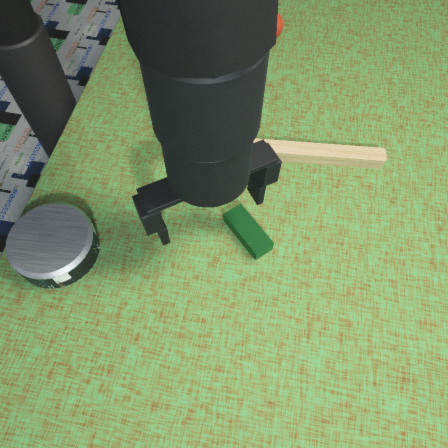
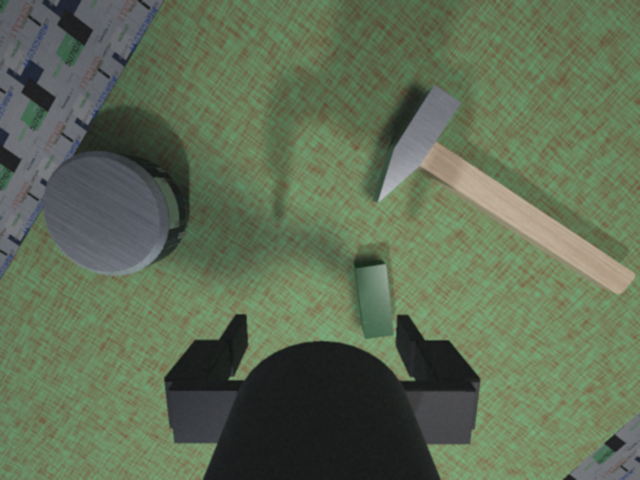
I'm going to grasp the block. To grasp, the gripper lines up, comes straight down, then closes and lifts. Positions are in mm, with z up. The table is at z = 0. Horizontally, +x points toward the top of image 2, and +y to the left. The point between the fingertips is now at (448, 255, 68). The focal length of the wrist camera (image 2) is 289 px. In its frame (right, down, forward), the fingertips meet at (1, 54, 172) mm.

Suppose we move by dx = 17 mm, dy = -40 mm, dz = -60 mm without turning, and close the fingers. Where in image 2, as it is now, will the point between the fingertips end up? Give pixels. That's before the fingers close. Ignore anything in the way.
(372, 273)

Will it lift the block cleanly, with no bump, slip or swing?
Yes
